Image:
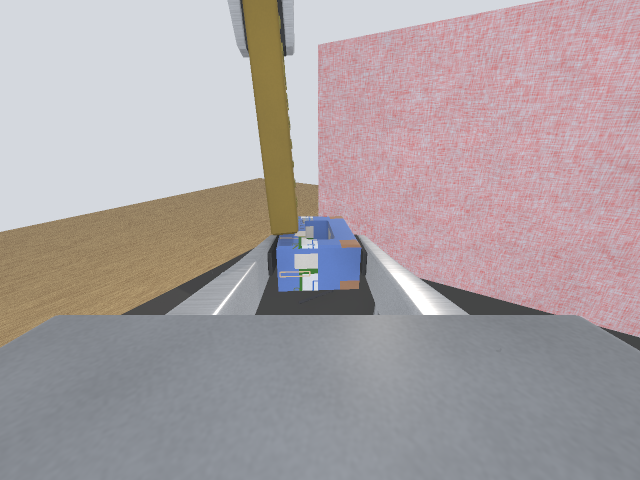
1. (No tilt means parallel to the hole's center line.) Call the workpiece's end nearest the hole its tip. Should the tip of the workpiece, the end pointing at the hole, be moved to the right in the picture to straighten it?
No
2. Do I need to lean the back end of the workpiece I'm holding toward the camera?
Yes.
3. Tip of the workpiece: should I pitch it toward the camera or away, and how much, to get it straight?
Away, 5°
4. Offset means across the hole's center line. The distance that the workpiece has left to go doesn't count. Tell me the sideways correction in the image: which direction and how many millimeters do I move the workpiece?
Right, 22.0 mm
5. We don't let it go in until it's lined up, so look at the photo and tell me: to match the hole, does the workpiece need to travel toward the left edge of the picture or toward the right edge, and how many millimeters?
Toward the right edge, 22.0 mm
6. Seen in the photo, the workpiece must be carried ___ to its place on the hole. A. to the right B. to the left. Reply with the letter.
A
